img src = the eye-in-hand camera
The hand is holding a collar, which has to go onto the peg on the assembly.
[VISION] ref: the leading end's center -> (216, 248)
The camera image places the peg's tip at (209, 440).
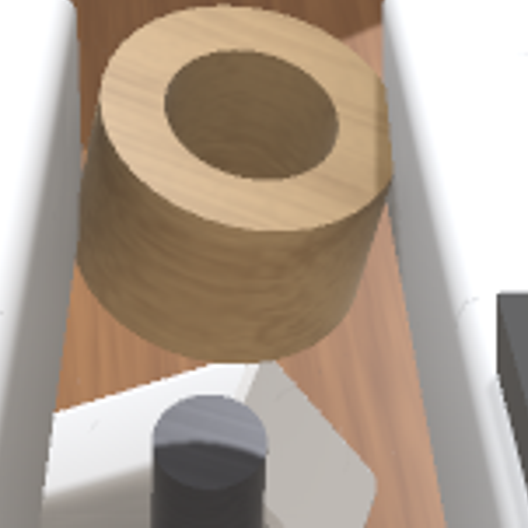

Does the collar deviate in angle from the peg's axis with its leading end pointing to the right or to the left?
left
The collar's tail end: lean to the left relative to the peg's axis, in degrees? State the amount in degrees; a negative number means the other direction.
-9
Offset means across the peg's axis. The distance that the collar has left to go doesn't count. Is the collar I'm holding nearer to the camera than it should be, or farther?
It's farther than it should be.
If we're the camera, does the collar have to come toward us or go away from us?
toward us
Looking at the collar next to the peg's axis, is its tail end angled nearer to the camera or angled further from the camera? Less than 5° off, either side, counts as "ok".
ok
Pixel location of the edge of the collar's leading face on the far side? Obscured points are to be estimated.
(219, 142)
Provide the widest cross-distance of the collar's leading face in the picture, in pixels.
293 px
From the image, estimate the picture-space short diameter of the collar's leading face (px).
220 px
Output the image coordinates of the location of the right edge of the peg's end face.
(267, 442)
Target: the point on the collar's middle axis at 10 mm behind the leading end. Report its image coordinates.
(246, 134)
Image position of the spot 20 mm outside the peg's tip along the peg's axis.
(215, 222)
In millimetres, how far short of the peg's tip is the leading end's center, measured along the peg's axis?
15.3 mm
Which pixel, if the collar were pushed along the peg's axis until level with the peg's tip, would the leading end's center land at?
(211, 413)
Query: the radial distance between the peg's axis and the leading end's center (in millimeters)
2.2 mm
